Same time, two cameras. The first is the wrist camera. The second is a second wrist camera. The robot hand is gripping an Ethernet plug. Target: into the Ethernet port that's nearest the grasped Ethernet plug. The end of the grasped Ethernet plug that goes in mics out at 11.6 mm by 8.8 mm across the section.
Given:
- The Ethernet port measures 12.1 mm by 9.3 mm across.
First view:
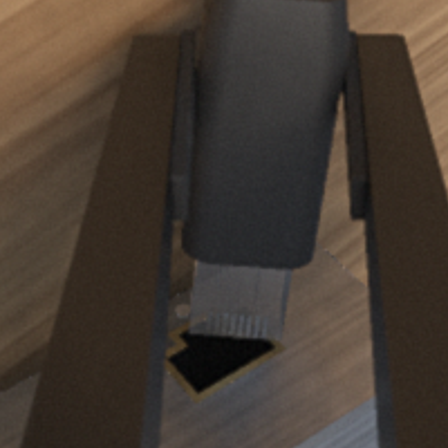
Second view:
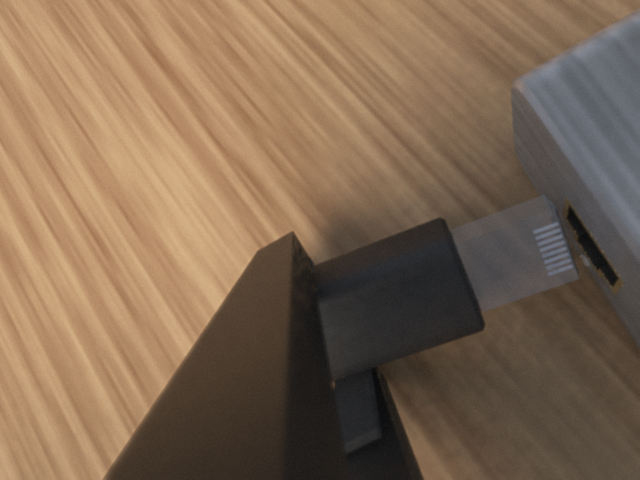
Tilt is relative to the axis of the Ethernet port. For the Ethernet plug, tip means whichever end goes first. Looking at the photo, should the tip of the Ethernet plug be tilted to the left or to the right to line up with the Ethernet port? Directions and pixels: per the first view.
To the right.
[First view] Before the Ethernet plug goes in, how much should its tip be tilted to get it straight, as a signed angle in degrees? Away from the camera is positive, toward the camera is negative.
+5°
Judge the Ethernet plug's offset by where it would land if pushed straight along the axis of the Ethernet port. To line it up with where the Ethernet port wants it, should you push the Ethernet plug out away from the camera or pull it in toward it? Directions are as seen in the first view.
Pull in
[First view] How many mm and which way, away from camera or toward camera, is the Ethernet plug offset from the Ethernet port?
3.5 mm away from the camera.
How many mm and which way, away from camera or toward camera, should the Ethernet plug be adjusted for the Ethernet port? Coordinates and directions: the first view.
3.5 mm toward the camera.
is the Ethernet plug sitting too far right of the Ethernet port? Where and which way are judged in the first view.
yes
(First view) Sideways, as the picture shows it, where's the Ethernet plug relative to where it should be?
Too far right
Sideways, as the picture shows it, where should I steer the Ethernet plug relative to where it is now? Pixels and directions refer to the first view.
Further left
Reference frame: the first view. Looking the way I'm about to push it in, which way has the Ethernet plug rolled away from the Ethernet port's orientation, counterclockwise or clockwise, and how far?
Clockwise, 37°.
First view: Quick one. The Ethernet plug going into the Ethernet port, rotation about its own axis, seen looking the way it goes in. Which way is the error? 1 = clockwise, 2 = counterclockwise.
1
